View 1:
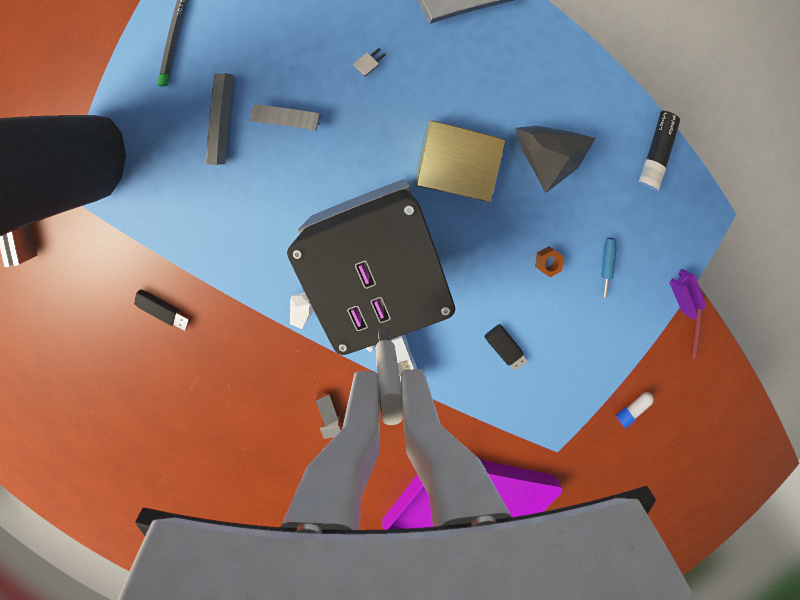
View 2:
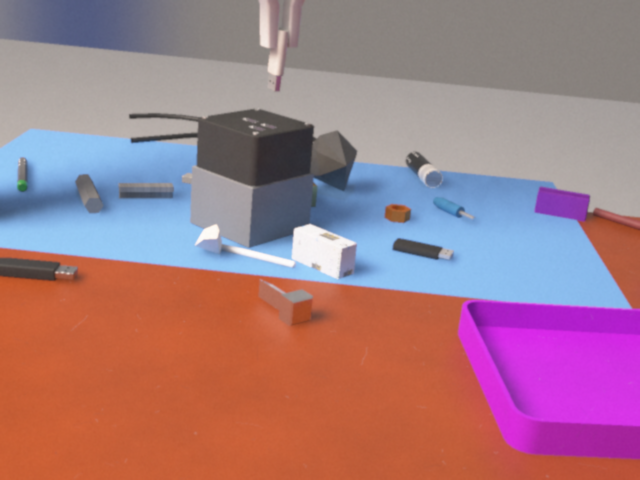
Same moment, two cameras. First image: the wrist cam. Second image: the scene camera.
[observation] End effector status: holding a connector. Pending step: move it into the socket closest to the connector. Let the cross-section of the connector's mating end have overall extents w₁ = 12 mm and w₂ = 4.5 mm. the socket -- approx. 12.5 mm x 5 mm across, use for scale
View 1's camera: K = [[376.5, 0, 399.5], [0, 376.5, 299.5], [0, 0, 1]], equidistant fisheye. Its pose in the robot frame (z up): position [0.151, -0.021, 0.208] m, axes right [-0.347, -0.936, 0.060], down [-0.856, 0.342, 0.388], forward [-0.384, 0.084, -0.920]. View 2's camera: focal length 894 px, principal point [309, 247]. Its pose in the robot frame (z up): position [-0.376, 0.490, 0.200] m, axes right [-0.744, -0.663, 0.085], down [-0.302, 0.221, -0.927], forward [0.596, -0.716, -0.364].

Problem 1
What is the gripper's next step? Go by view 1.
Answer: Tilt the connector's back end 2.1 degrees left and 2.8 degrees toward the camera, pivoting on its tip. Roll it 19.2 degrees counterclockwise, as seen from its back end. Shift the connector 1 mm left and 2 mm toward the camera. Then push it straight in.
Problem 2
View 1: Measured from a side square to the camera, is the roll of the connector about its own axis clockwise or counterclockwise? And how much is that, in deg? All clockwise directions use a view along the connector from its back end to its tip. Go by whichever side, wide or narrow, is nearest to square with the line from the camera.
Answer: clockwise, 3.4 degrees
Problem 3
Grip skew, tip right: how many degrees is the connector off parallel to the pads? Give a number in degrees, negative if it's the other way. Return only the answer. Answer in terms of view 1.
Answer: -2.7
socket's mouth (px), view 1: [380, 310]
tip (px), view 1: [383, 340]
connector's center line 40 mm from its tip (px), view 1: [390, 400]
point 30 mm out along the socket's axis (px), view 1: [381, 339]
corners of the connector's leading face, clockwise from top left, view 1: [378, 329], [388, 328], [389, 351], [379, 352]
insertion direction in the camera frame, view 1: [-0.06, -0.39, 0.92]
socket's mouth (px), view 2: [268, 126]
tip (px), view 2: [273, 89]
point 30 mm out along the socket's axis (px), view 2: [271, 86]
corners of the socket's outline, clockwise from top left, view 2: [260, 124], [265, 123], [276, 127], [272, 128]
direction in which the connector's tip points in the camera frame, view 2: [-0.14, 0.91, 0.38]
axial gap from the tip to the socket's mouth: 28 mm
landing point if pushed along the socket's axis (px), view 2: [270, 126]
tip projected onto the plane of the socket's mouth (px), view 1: [382, 313]
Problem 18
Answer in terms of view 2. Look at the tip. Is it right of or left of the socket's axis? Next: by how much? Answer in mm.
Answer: right, 2 mm
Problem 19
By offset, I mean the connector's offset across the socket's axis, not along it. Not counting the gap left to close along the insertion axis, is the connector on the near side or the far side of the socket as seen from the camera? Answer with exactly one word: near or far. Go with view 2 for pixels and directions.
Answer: near
